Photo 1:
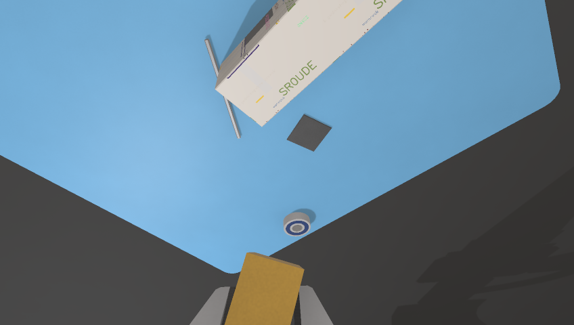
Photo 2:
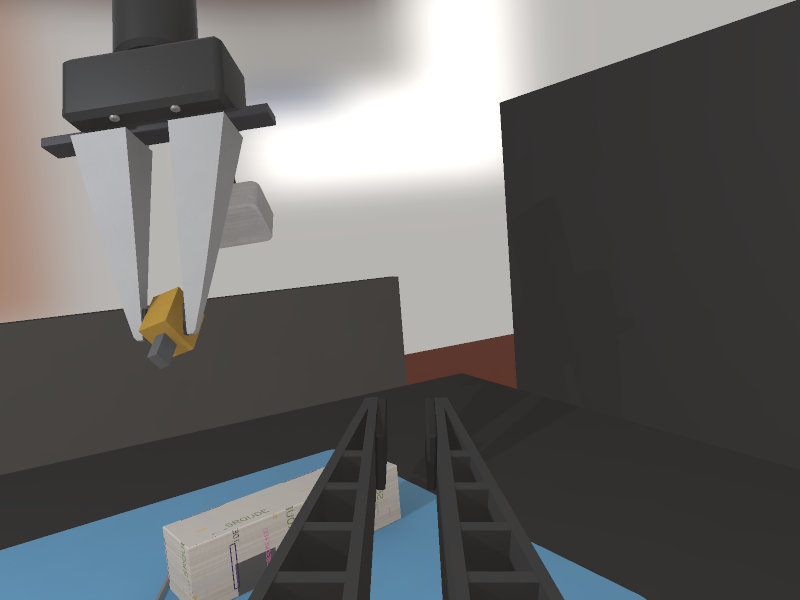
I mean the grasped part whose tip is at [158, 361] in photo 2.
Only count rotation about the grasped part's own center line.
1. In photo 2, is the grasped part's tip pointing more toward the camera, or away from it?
toward
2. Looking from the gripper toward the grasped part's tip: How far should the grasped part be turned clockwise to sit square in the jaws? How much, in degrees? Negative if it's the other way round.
-17
